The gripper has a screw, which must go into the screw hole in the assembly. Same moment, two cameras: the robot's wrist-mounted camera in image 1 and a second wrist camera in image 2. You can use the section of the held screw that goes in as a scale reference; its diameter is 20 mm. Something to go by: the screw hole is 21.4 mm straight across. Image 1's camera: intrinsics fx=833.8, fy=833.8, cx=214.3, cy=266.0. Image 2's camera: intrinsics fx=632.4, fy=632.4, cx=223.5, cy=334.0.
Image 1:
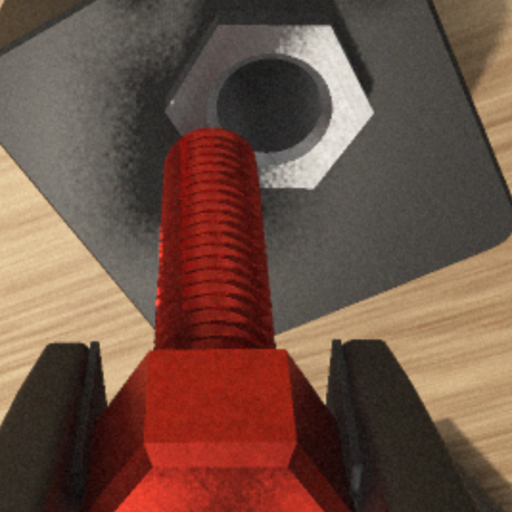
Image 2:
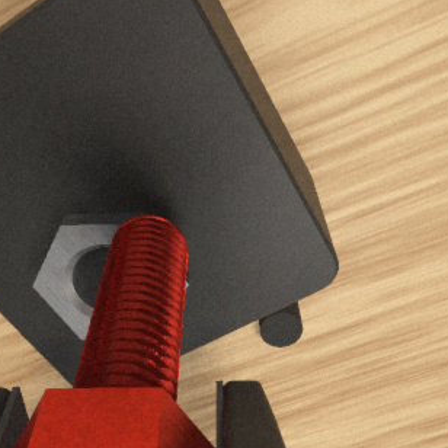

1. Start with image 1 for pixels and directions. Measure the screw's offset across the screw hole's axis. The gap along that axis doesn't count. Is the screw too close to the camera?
No.

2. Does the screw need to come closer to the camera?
Yes.

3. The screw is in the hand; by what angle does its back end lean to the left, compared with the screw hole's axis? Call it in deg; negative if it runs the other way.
0

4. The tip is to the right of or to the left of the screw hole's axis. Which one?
Left

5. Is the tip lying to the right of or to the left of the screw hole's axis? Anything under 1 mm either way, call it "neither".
Left

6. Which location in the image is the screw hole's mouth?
(269, 112)

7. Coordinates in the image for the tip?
(211, 166)

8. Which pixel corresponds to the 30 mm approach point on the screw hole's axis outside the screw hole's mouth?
(279, 195)

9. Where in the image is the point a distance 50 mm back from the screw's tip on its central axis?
(214, 328)

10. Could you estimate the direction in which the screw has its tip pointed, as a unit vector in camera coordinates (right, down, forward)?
[-0.01, -0.62, 0.78]

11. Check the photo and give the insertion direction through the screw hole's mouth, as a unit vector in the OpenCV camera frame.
[-0.01, -0.63, 0.78]

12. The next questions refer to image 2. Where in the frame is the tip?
(150, 247)

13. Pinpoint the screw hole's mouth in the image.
(110, 285)

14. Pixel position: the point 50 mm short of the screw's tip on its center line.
(128, 375)

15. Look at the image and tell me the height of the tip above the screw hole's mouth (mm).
1.1 mm

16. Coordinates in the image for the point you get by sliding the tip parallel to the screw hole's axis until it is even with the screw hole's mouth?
(150, 245)

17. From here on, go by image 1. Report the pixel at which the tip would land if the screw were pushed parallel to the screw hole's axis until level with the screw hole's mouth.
(211, 163)

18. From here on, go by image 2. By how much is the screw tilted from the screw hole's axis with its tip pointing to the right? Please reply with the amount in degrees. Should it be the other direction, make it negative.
0
